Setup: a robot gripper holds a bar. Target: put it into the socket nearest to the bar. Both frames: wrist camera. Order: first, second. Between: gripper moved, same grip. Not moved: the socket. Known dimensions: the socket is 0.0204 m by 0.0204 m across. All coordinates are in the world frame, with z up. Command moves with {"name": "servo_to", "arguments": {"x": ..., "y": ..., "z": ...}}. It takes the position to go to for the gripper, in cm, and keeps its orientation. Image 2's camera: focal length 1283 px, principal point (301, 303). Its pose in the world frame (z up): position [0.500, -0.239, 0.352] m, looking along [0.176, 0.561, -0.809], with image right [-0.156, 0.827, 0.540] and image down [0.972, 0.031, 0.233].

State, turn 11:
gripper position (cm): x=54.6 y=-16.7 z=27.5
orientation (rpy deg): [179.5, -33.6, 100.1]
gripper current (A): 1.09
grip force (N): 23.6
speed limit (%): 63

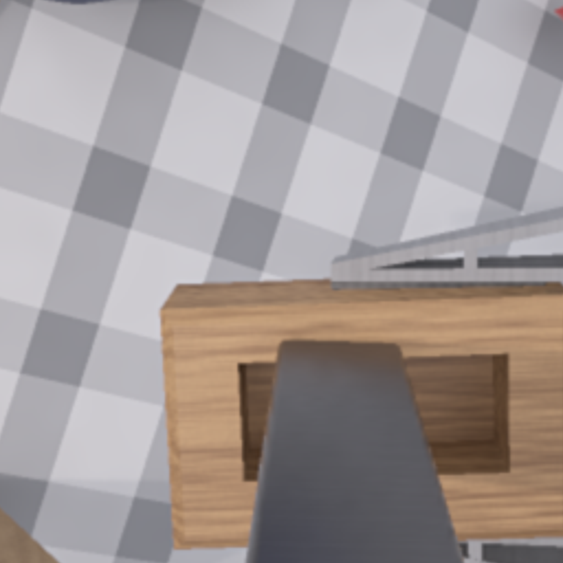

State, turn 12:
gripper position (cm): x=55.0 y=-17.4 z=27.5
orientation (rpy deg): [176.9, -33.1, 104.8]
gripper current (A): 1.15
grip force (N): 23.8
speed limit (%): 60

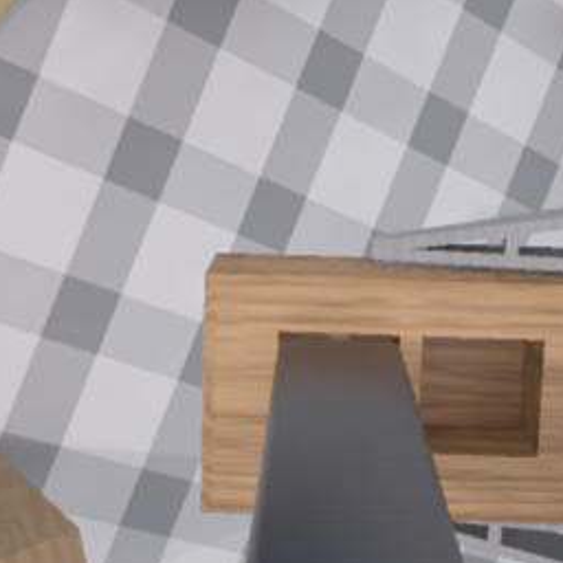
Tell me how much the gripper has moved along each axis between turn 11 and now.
x=0.4 y=-0.7 z=0.0

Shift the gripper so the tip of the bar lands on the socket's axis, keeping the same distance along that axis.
{"name": "servo_to", "arguments": {"x": 55.0, "y": -17.4, "z": 27.5}}

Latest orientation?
[176.9, -33.1, 104.8]
